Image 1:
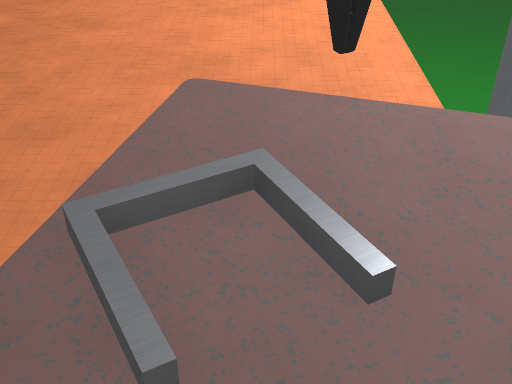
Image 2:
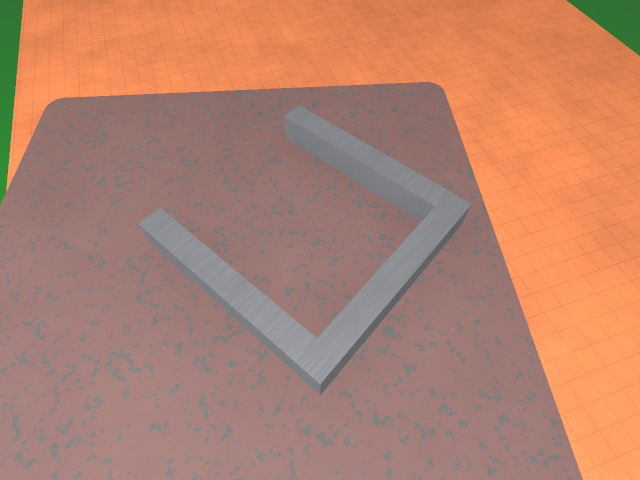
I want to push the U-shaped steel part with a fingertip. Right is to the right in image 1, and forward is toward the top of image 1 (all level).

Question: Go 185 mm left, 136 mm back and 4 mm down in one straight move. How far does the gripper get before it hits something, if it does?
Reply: All the way
